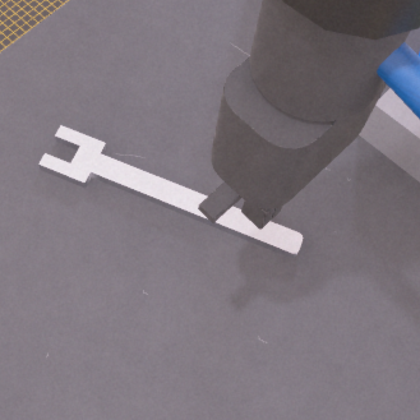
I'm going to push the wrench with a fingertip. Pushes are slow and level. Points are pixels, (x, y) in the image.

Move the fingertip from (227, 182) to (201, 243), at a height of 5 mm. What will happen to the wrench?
It slides, and turns clockwise by about 25° (seen from above).
